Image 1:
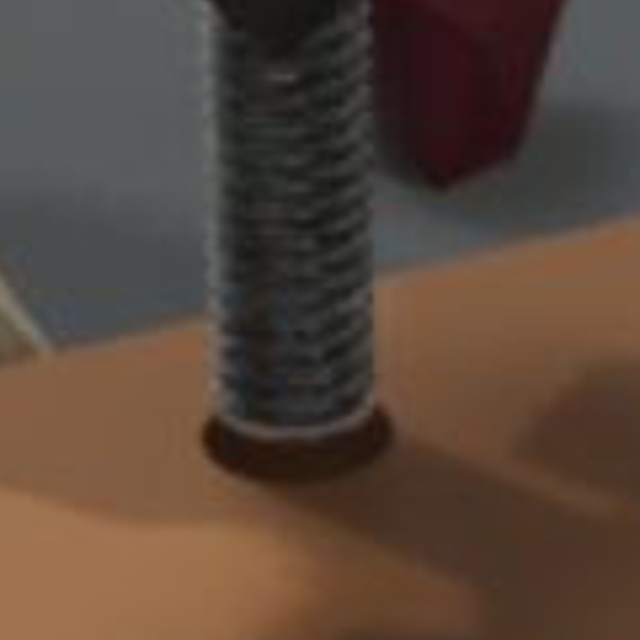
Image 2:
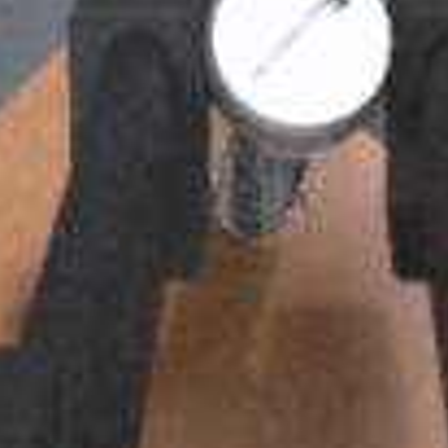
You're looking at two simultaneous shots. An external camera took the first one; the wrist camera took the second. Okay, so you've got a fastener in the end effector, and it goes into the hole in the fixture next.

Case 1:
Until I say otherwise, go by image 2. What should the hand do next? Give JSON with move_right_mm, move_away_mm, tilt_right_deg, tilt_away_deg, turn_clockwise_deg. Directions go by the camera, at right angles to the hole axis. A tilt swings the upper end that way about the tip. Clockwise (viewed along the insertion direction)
{"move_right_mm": 0.7, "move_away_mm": 0.2, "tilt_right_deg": -6, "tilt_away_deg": 1, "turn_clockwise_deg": 0}
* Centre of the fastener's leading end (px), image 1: (292, 407)
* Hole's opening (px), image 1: (297, 433)
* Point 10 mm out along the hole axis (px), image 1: (282, 243)
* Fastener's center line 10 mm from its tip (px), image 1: (288, 207)
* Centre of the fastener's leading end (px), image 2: (252, 201)
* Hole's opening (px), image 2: (259, 203)
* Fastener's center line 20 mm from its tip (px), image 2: (271, 140)
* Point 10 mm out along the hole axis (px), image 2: (258, 174)
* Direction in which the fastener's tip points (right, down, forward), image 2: [-0.11, 0.34, 0.93]
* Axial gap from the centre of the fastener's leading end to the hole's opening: 1.8 mm
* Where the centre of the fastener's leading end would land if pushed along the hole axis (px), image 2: (252, 206)
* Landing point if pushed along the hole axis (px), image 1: (295, 441)
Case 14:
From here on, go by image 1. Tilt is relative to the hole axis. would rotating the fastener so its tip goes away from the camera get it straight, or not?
yes
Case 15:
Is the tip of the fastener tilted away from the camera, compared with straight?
No
